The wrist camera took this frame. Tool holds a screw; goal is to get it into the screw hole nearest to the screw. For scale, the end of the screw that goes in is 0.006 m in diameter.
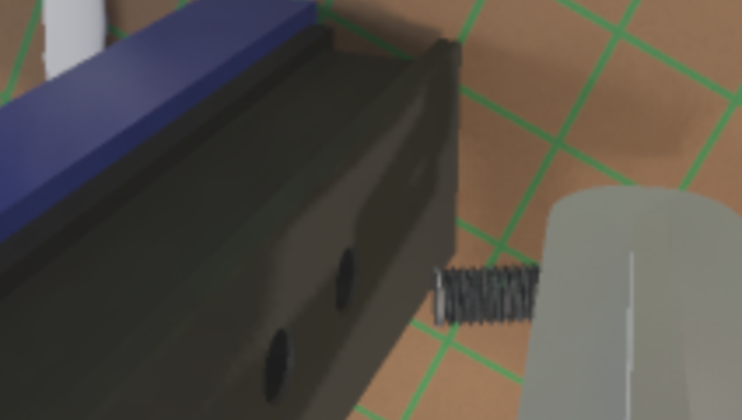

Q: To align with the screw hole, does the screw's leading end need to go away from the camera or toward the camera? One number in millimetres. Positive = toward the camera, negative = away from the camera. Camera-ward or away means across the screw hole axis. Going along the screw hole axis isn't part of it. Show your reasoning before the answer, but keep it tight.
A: Tip at (434,297), screw hole at (347,280)
Gap along the axis ≈ 9.8 mm
Pushed straight in, it lands at (333,284)
Its miss has a component of 13.3 px toward the camera
Scale that way ≈ 3.1 px/mm
Offset = 13.3 / 3.1 = 4.3 mm
So: -4.3
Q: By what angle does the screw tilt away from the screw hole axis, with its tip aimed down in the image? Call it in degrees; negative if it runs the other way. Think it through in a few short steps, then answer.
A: Tip at (434,297)
10 mm back along its center line: (539,292)
If it were straight, that would be at (538,311)
The difference has a component of 19.0 px up in the image
At about 10.57 px/mm, that's 19.0 / 10.57 = 1.8 mm
Its back end leans asin(1.8 / 10) = 10° that way, so its tip points down in the image
So: 10
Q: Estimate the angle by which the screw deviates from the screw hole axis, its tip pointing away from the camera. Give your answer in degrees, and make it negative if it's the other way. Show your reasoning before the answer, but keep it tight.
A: If it were straight, the screw would be seen about 77° from end-on
It's seen about 95° from end-on
Its back end leans 95 - 77 = 18° away from the camera, so its tip points toward the camera
So: -18
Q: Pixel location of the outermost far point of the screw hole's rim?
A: (356,281)
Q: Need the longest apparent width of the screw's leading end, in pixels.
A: 61 px
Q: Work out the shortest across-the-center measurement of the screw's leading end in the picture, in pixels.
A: 6 px
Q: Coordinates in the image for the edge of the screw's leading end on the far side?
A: (431,299)
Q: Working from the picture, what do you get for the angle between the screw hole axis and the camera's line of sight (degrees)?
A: 73°
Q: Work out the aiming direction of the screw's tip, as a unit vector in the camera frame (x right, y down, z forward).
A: [-0.97, 0.05, -0.23]
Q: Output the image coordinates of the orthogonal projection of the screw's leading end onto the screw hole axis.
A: (445,293)
